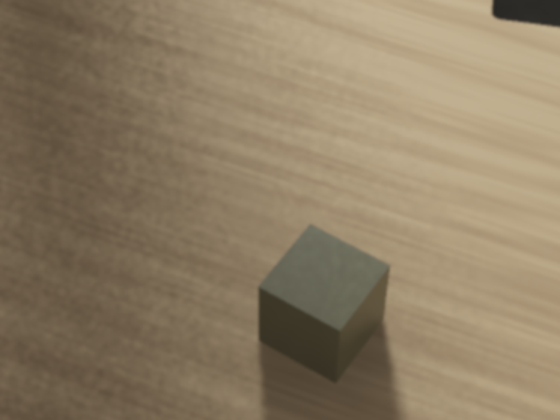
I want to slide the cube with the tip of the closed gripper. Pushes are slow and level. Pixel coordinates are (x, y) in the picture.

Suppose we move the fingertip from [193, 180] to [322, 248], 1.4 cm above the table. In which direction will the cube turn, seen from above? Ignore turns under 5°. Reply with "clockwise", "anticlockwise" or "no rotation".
clockwise

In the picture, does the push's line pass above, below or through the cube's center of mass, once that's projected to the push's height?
Above it

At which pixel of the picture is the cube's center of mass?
[322, 303]

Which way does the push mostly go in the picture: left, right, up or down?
right
